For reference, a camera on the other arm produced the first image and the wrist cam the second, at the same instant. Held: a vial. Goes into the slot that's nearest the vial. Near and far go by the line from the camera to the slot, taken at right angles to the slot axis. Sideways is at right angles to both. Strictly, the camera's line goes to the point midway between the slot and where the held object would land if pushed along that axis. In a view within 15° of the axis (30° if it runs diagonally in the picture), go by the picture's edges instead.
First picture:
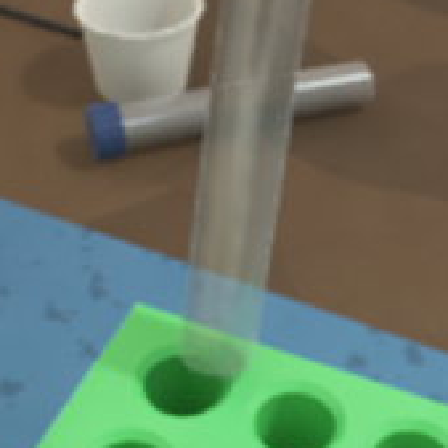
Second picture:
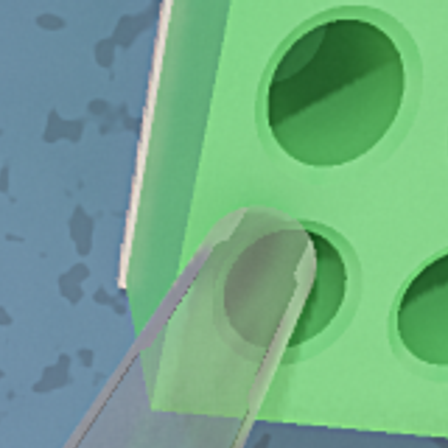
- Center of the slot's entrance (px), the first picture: (183, 379)
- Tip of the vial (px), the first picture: (215, 359)
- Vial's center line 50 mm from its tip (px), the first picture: (244, 150)
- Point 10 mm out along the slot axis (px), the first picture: (182, 350)
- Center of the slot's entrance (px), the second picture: (287, 295)
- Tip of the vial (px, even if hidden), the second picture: (257, 264)
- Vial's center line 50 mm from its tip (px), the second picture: (176, 413)
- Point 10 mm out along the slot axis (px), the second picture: (299, 322)
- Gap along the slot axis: 2.7 mm
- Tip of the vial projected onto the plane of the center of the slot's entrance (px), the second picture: (254, 257)
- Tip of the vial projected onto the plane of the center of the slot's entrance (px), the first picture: (215, 367)
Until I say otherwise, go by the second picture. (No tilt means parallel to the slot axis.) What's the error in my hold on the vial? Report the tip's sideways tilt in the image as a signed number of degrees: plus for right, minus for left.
17°
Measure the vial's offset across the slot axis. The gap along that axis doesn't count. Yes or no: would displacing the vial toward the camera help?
No
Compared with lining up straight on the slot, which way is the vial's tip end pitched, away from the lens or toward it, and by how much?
Away from the lens, 11°
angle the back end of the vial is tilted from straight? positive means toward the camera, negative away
+11°
